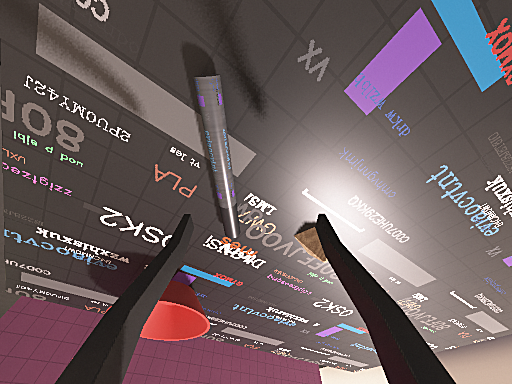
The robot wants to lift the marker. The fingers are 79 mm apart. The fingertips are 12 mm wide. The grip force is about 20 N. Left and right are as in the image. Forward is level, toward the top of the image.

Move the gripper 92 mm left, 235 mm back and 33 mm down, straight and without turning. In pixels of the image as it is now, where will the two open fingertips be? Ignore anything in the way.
[167, 318] and [220, 318]

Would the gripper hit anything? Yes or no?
Yes

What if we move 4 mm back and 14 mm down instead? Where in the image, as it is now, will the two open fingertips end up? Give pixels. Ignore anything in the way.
[199, 211] and [310, 210]
